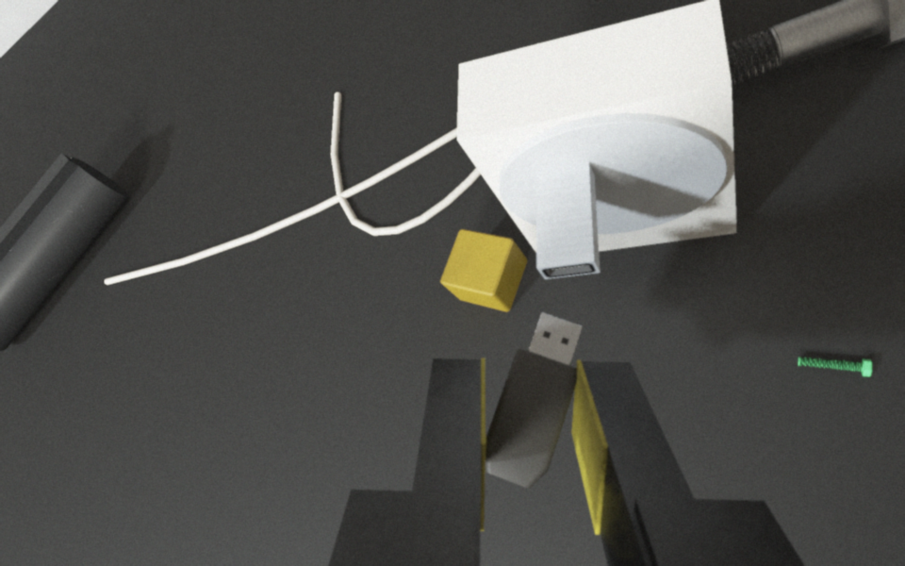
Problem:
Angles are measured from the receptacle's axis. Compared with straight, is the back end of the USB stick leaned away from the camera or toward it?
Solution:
Away from the camera
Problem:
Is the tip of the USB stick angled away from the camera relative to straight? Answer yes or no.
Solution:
no
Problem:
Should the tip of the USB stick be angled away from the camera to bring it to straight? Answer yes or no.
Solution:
yes
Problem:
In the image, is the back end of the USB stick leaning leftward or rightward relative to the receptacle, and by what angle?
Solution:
Leftward, 20°
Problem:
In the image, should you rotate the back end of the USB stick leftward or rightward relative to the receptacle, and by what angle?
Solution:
Rightward, 20°
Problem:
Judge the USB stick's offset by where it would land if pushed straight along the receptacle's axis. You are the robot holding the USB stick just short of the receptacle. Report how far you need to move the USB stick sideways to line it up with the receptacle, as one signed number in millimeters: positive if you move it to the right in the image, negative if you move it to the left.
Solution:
+3 mm
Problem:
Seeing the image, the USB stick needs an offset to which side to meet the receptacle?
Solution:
The right
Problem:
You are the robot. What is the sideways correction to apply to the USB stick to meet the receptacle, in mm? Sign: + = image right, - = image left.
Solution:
+3 mm
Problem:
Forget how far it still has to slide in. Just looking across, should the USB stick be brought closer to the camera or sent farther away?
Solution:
closer
